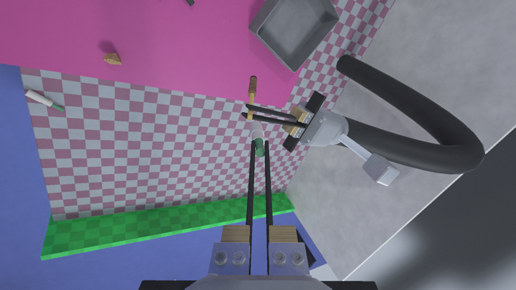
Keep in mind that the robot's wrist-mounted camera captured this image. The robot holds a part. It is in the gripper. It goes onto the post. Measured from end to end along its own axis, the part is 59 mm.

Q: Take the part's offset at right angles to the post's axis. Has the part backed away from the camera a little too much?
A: Yes
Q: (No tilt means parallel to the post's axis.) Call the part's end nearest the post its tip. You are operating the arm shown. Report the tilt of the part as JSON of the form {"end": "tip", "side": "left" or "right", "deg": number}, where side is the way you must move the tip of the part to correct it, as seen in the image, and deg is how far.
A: {"end": "tip", "side": "right", "deg": 5}
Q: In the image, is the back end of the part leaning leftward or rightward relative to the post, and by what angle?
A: Rightward, 5°
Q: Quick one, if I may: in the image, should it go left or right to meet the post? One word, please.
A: left
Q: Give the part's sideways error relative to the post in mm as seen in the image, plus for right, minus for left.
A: +6.8 mm
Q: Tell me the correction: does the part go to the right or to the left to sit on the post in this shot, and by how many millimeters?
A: To the left, 6.8 millimeters
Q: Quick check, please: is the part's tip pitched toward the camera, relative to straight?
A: No
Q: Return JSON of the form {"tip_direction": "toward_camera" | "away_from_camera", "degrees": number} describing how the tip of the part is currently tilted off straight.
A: {"tip_direction": "away_from_camera", "degrees": 8}
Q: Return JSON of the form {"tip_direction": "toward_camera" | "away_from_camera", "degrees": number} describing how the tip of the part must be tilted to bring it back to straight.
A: {"tip_direction": "toward_camera", "degrees": 8}
